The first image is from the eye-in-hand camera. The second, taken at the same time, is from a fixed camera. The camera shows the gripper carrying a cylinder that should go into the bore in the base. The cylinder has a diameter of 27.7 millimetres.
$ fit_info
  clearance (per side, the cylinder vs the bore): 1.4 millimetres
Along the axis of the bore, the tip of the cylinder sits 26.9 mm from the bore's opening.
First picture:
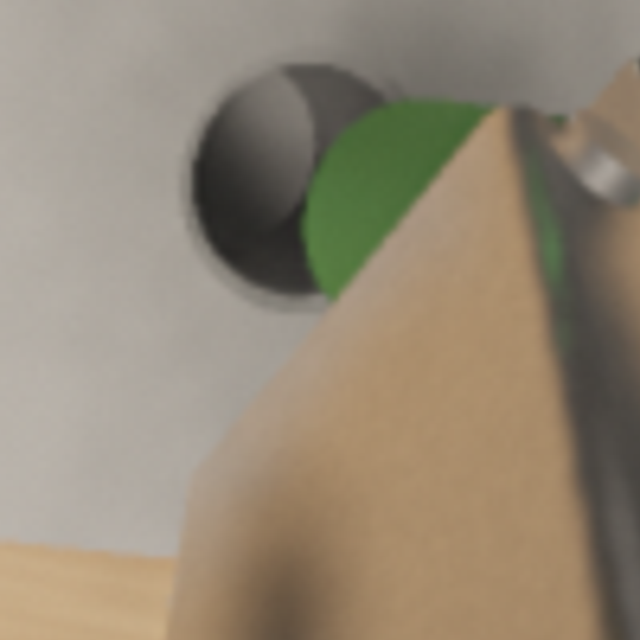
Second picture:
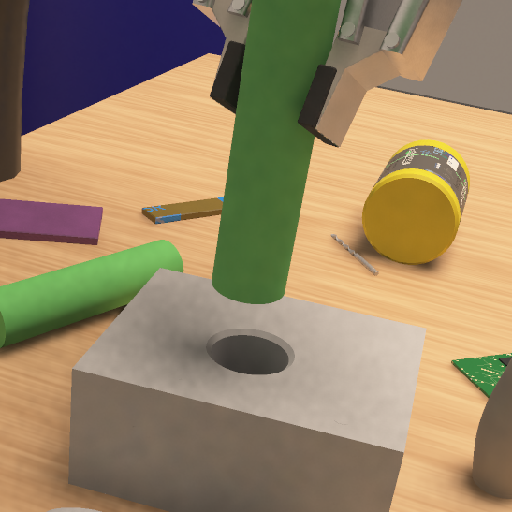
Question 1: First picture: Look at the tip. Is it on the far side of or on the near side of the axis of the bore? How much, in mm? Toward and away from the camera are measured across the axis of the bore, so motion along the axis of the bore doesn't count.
4.4 mm to the far side
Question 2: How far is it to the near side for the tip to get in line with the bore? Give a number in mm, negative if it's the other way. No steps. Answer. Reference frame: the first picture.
4.4
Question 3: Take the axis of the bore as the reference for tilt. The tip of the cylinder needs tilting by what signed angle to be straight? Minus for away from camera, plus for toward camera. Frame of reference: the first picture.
+2°
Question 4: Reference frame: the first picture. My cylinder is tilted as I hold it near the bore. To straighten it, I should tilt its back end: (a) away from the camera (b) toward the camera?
a
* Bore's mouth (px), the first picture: (311, 182)
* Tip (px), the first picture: (423, 221)
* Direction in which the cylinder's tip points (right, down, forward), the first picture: [-0.21, -0.15, 0.97]
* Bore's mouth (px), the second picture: (250, 350)
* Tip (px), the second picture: (248, 285)
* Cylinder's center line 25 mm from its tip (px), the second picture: (258, 224)
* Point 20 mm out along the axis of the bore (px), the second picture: (257, 305)
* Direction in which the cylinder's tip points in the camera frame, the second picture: [-0.15, 0.86, 0.49]
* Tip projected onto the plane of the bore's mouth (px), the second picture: (239, 347)
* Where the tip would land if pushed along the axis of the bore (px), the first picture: (342, 191)
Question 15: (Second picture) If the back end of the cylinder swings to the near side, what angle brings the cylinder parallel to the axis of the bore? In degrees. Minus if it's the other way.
-1
